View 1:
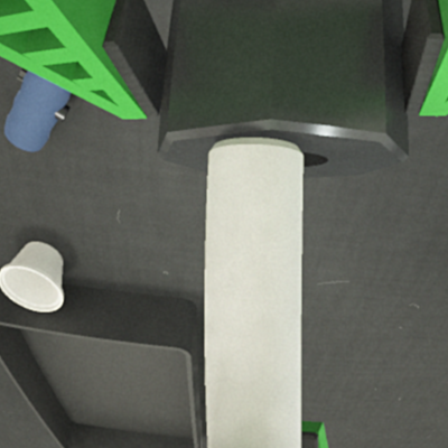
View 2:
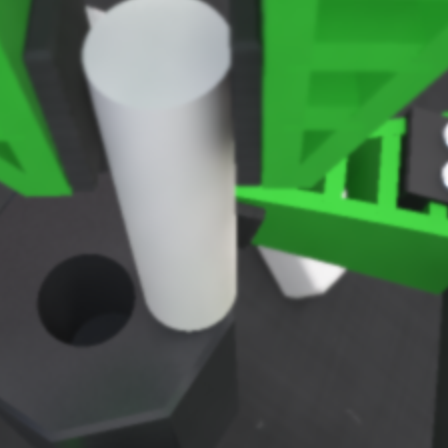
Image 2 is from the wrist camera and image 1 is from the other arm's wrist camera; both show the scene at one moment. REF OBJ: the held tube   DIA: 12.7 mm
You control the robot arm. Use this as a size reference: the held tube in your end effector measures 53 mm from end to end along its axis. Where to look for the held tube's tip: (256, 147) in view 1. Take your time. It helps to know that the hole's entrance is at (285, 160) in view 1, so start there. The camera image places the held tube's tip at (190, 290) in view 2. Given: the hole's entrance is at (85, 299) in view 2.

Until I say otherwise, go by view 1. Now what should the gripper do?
Move the held tube 4.4 mm right and 14.1 mm to the far side. Then push it straight in.
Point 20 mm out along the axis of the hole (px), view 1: (283, 282)
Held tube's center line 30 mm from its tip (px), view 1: (253, 371)
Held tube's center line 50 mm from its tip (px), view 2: (160, 66)
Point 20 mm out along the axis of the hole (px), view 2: (56, 236)
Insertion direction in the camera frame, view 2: [0.01, 0.32, 0.95]
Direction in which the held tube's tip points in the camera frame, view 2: [0.00, 0.32, 0.95]
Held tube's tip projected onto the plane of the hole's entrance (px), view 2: (191, 293)
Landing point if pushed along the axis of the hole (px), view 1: (256, 139)
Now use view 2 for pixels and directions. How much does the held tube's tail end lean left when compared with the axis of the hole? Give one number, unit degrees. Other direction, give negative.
-1
